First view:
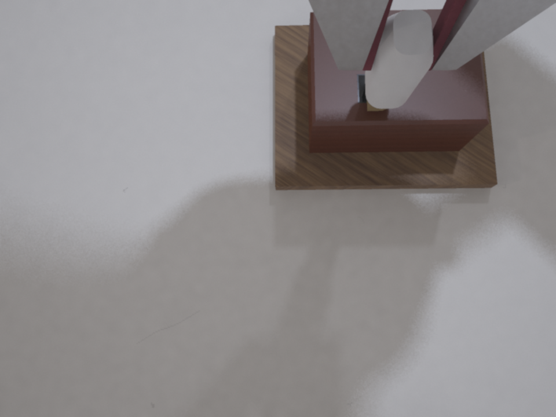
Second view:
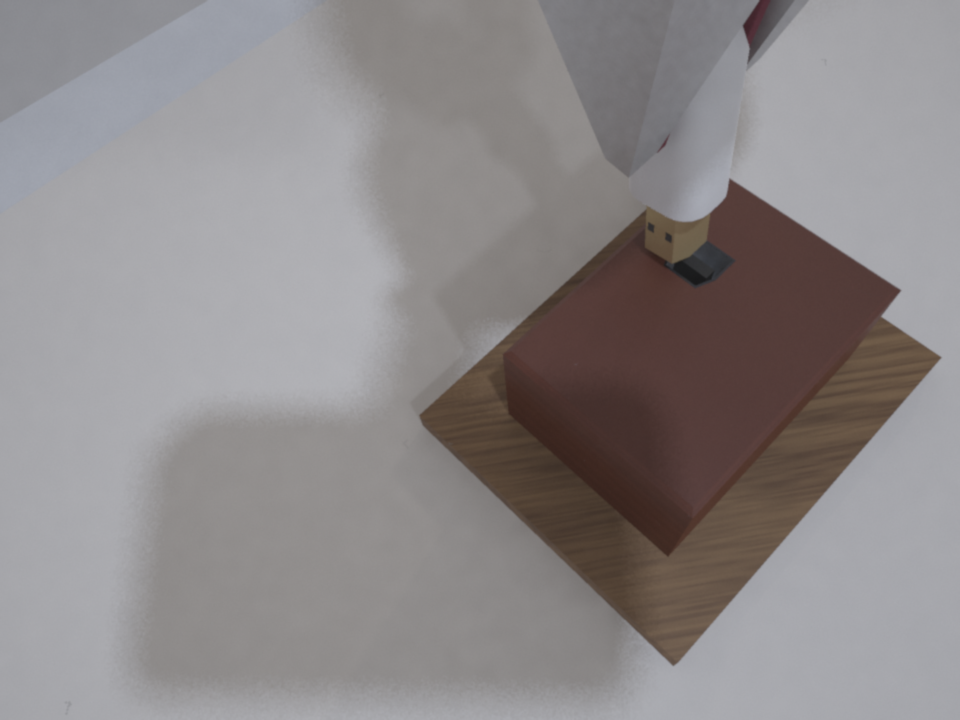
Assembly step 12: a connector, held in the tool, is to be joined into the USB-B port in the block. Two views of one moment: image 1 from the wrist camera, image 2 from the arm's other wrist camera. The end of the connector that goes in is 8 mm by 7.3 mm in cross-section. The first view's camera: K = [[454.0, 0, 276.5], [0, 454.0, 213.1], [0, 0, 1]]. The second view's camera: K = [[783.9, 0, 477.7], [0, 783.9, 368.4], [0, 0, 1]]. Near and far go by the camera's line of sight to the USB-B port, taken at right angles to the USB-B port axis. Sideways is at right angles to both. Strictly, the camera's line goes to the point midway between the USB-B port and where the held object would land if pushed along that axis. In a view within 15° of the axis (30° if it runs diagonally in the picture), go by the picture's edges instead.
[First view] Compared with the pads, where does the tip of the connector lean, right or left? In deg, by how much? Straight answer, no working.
right, 3.8°

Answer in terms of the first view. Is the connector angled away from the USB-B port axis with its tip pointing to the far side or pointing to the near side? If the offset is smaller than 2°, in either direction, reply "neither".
far side

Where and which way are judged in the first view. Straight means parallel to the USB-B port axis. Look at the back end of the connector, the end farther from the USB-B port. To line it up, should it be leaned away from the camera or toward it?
Away

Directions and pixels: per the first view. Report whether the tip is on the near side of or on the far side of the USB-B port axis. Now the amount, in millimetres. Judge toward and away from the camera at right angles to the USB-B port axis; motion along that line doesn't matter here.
near side, 3 mm

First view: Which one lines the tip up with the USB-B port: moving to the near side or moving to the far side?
far side

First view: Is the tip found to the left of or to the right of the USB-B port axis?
right

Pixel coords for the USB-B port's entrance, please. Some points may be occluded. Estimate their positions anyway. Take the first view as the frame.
(372, 88)

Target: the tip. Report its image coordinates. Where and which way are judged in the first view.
(379, 97)

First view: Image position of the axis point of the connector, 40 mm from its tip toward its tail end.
(409, 38)

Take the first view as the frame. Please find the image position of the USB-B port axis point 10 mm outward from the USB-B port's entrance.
(378, 71)

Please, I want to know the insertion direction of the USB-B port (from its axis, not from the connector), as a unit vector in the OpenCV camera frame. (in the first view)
[0.03, 0.20, 0.98]

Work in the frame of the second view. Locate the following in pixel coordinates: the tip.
(672, 243)

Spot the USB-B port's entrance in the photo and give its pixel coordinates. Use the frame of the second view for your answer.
(696, 260)

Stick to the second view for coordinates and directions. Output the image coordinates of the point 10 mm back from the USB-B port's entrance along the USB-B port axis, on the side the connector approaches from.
(707, 224)

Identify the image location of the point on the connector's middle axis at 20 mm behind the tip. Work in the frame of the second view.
(680, 149)

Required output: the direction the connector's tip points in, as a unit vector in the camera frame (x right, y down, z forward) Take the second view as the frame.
[0.15, 0.55, 0.82]

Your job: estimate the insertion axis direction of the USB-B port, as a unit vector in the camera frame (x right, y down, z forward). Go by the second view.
[0.07, 0.44, 0.89]

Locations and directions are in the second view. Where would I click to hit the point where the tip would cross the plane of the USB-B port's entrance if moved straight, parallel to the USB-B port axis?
(670, 251)

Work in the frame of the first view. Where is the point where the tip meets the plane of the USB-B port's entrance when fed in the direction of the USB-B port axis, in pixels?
(377, 101)
